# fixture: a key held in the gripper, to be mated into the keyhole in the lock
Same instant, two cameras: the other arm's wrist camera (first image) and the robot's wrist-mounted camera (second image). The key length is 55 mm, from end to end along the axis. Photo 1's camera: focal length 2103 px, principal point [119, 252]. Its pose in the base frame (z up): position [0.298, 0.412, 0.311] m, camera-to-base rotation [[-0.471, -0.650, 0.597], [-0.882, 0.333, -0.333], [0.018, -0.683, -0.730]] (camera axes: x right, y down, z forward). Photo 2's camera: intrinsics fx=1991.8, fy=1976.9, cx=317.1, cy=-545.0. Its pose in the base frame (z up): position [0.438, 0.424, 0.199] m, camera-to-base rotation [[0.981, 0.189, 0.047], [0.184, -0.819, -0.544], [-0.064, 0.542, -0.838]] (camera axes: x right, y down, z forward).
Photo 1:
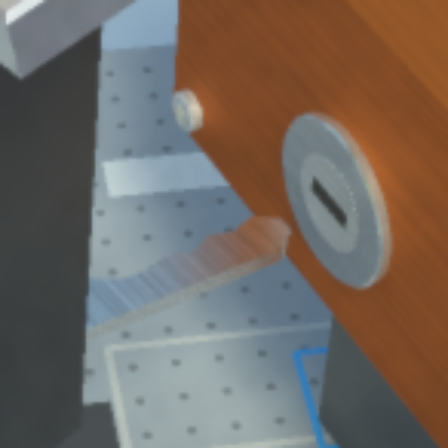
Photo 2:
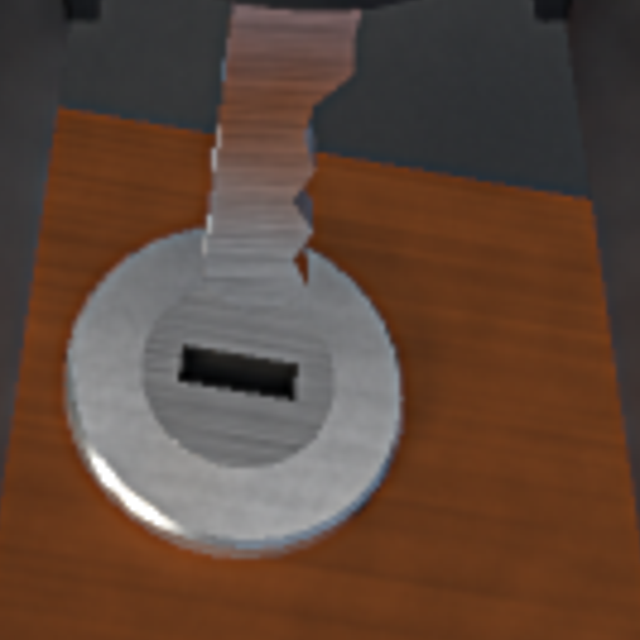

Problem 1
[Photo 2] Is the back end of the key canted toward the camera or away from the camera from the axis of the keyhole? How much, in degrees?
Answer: 4.7° toward
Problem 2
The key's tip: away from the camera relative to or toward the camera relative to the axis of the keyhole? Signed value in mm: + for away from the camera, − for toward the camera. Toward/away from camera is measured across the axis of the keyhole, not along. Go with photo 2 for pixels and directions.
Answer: 1.7
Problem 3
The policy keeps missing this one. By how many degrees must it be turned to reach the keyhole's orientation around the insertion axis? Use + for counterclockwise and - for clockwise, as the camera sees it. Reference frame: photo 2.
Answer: -4.8°
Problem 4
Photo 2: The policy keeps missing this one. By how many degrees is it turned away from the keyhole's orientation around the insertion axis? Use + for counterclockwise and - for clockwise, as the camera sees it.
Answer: 4.8°
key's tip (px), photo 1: [283, 229]
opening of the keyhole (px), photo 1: [329, 202]
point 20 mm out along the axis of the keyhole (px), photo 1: [194, 254]
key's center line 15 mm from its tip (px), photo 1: [187, 268]
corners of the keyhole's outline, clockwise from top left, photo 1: [313, 175], [347, 215], [345, 230], [311, 190]
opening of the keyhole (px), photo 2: [238, 372]
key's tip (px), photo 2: [256, 294]
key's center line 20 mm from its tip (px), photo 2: [280, 124]
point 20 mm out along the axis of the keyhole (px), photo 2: [288, 197]
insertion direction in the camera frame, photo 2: [-0.18, 0.82, 0.54]
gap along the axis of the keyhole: 6.7 mm
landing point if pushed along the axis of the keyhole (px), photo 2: [240, 350]
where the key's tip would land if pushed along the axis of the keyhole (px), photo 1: [328, 212]
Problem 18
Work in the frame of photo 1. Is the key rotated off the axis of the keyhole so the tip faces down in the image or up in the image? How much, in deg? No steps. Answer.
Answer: 1.4° up
